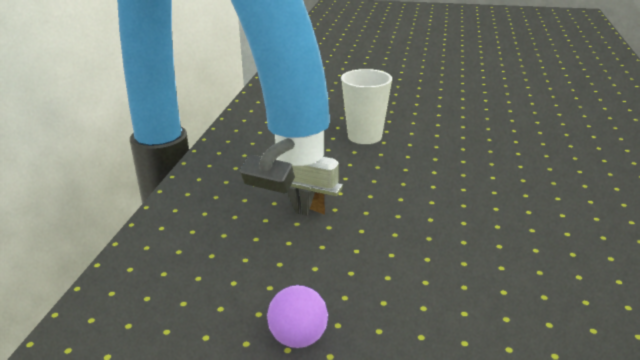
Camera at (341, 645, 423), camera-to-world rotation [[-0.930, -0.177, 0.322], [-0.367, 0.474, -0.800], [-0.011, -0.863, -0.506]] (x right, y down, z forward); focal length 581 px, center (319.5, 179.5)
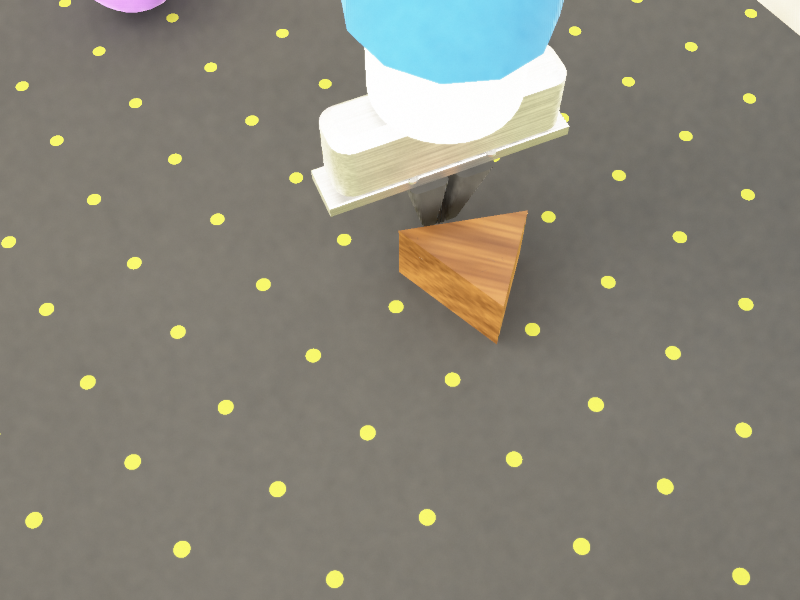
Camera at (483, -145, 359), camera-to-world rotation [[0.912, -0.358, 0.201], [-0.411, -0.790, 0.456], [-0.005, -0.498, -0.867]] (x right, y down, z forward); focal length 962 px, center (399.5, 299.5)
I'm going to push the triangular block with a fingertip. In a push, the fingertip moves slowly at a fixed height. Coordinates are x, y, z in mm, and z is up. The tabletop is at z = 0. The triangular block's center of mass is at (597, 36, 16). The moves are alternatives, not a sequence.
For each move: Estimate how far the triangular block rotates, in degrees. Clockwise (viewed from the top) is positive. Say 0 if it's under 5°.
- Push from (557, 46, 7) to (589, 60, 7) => 54
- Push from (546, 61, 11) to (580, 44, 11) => 26
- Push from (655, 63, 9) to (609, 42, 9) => 19
